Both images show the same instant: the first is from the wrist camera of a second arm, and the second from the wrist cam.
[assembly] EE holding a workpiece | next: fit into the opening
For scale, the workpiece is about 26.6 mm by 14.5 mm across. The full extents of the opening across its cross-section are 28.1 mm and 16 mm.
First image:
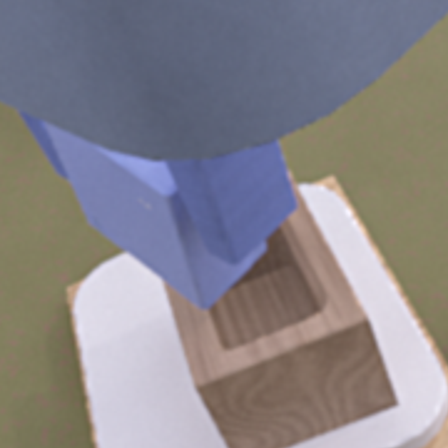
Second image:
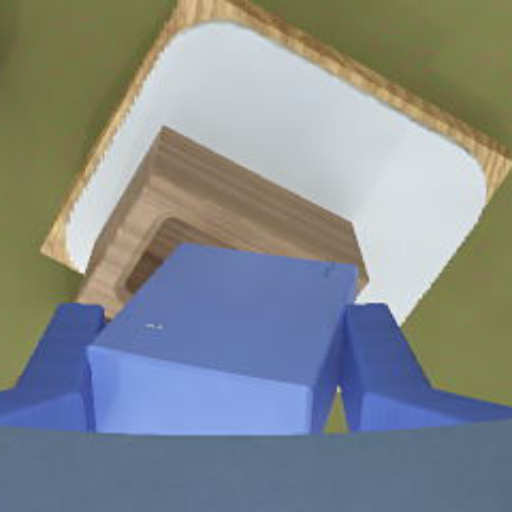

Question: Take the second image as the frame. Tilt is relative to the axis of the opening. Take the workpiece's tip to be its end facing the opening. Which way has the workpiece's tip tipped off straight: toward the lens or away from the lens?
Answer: Away from the lens, by 4°.

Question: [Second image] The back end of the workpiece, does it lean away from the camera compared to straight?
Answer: No

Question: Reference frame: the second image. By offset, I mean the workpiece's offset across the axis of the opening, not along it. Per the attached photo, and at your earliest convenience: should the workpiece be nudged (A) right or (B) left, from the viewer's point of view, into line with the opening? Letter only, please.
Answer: B

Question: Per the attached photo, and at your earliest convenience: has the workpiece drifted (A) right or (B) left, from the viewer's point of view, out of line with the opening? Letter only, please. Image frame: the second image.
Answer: A

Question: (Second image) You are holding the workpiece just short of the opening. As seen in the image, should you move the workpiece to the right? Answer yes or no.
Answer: No

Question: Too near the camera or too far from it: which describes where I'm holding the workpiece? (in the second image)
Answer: Too near the camera.

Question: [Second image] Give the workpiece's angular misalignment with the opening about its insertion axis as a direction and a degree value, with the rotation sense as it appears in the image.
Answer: anticlockwise 30 deg

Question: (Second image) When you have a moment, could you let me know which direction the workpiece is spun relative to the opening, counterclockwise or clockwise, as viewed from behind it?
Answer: Counterclockwise

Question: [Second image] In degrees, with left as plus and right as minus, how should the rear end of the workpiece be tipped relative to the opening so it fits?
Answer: -17°

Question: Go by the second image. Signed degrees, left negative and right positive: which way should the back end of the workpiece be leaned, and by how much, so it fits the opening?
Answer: +17°
